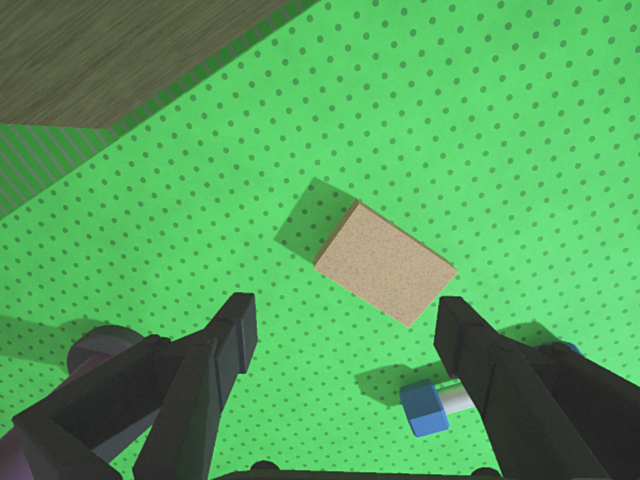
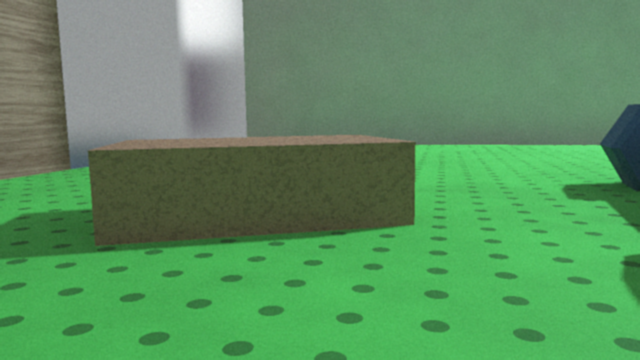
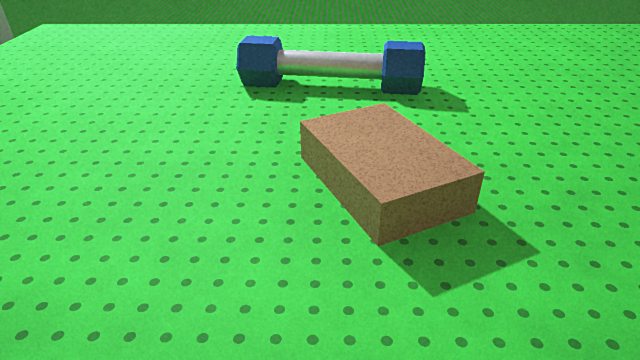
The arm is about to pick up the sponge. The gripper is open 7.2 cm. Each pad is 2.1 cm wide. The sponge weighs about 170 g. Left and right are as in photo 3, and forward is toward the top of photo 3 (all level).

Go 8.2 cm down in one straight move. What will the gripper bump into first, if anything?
Nothing
